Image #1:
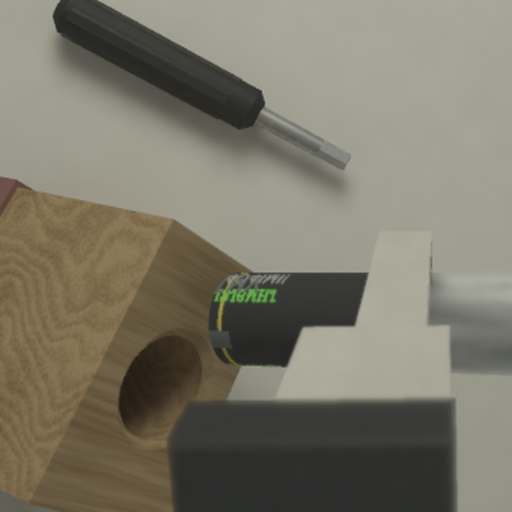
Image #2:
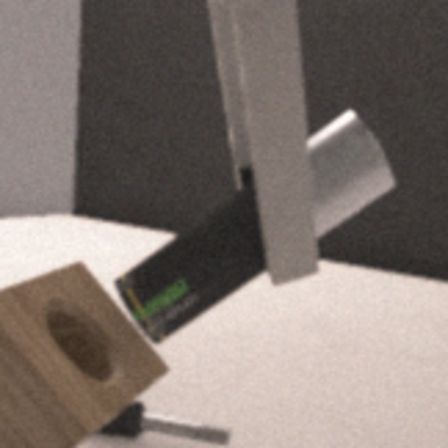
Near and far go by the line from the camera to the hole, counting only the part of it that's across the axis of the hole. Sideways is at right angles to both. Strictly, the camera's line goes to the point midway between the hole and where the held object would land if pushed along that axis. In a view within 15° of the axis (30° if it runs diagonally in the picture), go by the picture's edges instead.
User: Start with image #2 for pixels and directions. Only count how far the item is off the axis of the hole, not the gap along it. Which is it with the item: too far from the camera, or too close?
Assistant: Too far from the camera, 19.0 mm.

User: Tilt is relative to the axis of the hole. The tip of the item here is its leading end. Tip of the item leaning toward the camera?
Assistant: Yes

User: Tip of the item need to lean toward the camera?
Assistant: No

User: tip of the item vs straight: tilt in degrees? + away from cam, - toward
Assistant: -12.8°

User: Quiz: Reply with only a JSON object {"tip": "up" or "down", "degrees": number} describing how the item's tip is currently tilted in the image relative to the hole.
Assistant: {"tip": "up", "degrees": 7.3}
